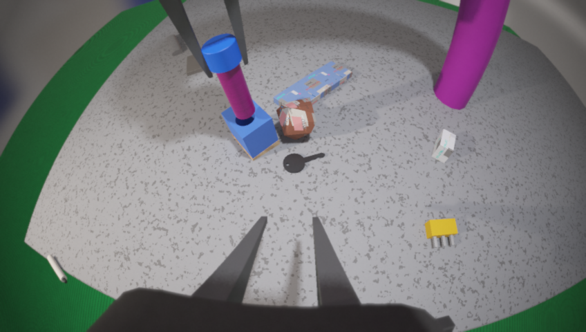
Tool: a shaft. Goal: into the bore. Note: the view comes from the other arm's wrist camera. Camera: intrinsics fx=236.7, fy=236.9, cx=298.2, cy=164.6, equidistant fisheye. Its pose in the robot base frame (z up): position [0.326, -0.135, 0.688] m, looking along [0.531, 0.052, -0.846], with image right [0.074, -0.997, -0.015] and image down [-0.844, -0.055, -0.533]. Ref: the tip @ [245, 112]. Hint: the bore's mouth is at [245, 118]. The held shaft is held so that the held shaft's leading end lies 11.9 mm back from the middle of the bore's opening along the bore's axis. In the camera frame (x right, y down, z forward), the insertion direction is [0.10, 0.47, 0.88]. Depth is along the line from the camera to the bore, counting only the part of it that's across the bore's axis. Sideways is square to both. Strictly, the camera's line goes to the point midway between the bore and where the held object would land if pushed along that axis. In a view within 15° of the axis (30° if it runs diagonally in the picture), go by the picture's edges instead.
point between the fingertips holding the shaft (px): [228, 70]
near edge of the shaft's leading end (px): [248, 118]
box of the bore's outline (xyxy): [235, 110, 255, 126]
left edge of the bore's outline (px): [235, 122]
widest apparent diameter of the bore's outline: 21 px
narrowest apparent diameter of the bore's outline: 15 px
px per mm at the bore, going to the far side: 0.6
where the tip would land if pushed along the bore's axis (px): [248, 118]
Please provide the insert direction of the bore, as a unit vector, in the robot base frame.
[0.07, -0.08, -0.99]
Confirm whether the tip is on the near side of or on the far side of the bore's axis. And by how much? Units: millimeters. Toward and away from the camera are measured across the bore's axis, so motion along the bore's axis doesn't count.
3.5 mm to the near side
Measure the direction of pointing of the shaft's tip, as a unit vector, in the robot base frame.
[0.07, -0.08, -0.99]
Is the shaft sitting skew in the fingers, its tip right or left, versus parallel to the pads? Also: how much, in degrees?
0°
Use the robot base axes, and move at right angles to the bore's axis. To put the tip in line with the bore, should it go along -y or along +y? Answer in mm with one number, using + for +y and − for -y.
4.4
